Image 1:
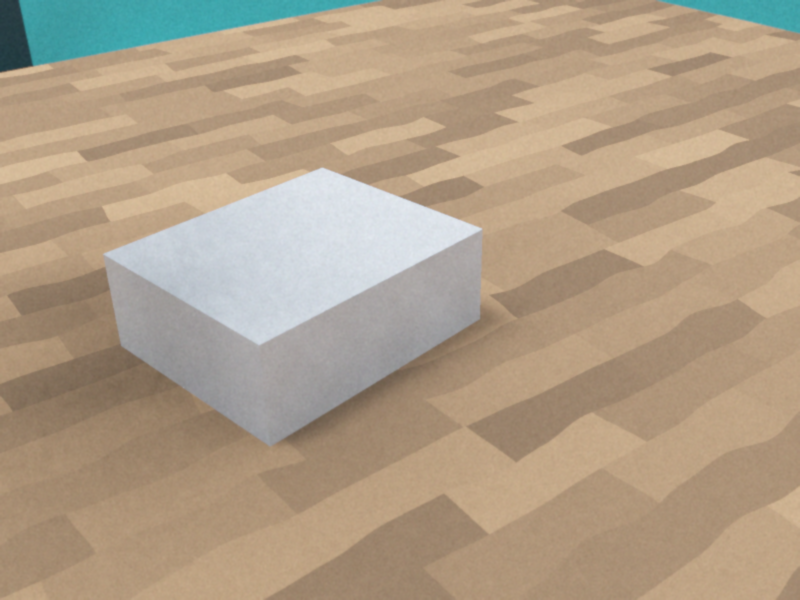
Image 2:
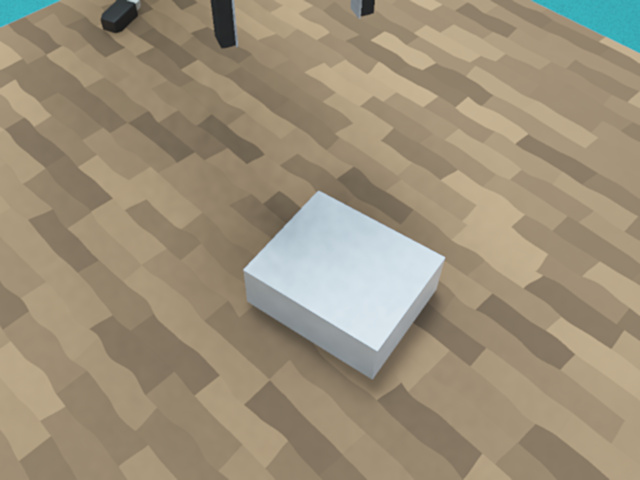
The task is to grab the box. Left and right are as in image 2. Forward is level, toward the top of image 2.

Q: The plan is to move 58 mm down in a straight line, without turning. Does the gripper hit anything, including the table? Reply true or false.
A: false
